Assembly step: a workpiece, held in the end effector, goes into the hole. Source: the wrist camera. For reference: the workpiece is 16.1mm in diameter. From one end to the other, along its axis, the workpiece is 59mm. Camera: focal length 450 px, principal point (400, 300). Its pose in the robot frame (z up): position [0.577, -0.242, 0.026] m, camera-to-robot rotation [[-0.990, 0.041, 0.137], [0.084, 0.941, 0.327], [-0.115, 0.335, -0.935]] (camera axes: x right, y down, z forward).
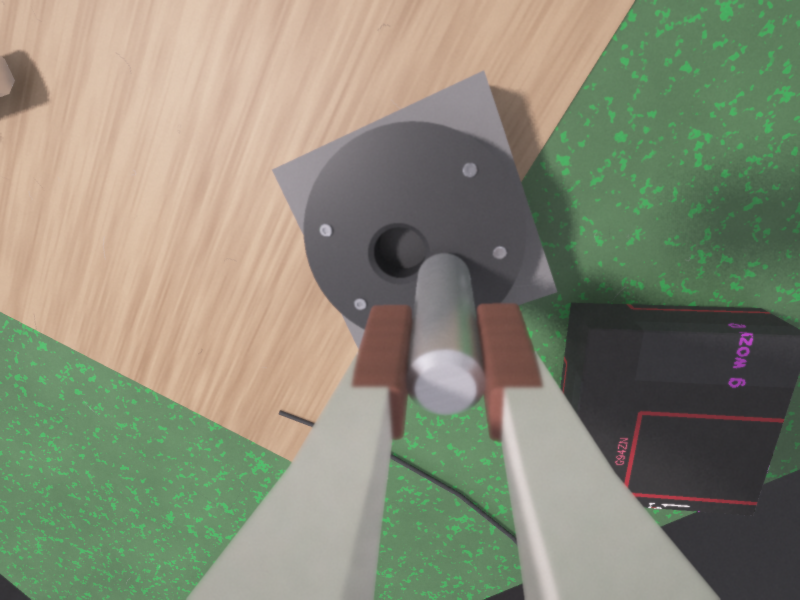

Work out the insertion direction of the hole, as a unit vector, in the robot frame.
[0.00, 0.00, -1.00]
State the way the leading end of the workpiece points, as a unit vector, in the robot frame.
[0.02, -0.11, -0.99]
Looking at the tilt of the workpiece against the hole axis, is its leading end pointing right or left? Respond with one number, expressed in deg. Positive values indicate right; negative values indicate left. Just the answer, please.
-3
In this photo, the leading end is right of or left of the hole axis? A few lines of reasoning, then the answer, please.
Leading end at (443, 275), hole at (398, 254)
Gap along the axis ≈ 1.7 mm
Pushed straight in, it lands at (443, 273)
Its miss has a component of 48.5 px right
Scale that way ≈ 3.14 px/mm
Offset = 48.5 / 3.14 = 15.4 mm
So: right
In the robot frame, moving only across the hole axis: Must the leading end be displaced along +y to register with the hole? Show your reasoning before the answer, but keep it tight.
Move right ≈ -15.4 mm, along [-0.95, 0.32, 0.00]
Move farther from the camera ≈ -2.3 mm, along [0.32, 0.95, 0.00]
y: -15.4 × 0.32 + -2.3 × 0.95 = -7.1 mm
So: no
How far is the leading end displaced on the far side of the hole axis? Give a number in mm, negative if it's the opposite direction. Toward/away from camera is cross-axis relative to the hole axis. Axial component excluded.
+2.3
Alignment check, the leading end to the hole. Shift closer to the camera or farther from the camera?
closer
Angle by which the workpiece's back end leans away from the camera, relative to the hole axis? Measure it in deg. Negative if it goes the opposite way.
+5
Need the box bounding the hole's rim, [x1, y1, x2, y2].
[372, 228, 425, 279]
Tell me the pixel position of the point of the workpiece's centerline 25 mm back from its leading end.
(444, 311)
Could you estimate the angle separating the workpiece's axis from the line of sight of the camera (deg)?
23
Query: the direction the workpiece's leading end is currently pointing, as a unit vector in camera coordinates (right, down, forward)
[0.08, -0.43, 0.90]
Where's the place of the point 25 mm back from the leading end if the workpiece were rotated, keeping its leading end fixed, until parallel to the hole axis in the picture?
(441, 302)
